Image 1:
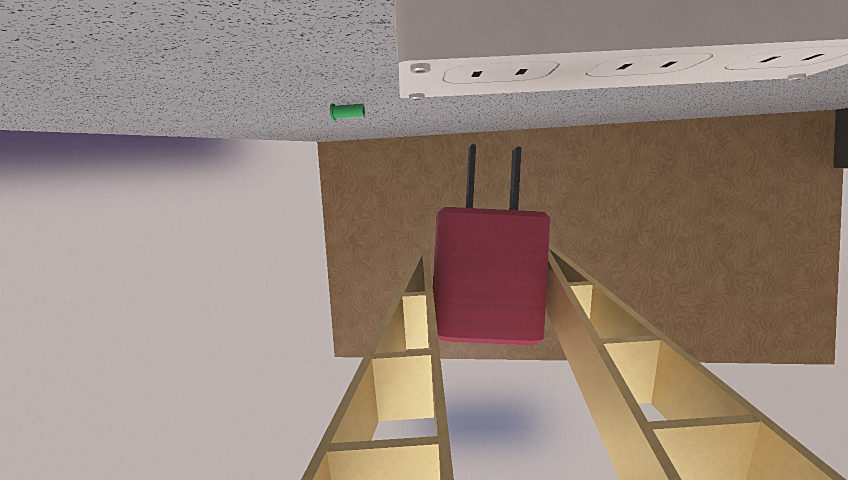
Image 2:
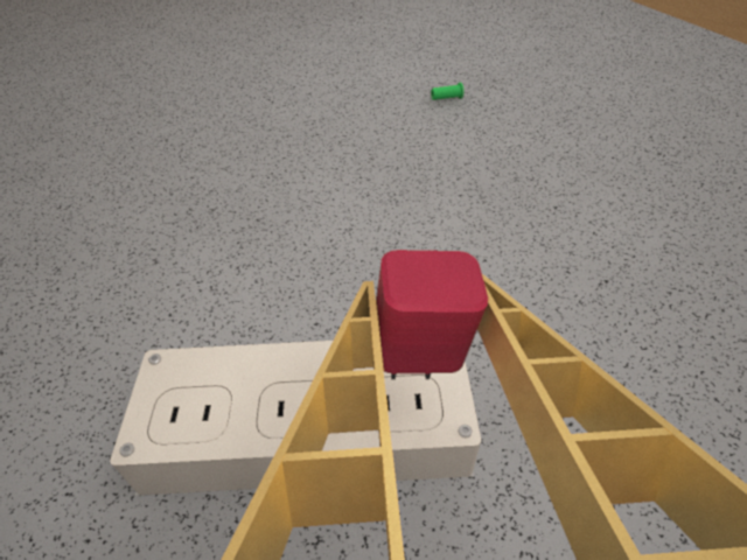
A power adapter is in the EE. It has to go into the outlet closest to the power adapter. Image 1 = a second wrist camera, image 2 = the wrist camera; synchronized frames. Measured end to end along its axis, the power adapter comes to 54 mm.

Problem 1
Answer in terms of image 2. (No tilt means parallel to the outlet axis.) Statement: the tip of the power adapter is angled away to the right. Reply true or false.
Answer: false

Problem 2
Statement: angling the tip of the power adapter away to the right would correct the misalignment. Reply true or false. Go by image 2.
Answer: true

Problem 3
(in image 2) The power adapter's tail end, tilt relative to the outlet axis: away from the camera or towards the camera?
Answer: towards

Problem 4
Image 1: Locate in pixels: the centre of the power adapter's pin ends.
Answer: [494, 146]

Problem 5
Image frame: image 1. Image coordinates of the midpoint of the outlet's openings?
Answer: [499, 73]

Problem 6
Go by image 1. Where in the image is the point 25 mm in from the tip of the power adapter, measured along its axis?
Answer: [490, 234]

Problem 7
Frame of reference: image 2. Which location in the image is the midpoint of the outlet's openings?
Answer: [402, 402]

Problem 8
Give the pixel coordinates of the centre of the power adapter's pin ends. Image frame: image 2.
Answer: [409, 372]

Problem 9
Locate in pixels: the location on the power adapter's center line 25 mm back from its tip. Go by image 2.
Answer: [419, 333]

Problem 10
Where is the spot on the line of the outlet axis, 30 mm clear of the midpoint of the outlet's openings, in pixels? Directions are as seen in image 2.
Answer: [403, 358]

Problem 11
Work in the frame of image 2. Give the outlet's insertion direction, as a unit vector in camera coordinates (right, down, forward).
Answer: [0.03, 0.71, 0.71]

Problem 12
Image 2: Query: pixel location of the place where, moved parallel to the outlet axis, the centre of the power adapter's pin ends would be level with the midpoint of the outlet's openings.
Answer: [408, 401]

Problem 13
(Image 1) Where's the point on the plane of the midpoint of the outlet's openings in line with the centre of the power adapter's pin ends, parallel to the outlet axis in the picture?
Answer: [491, 73]
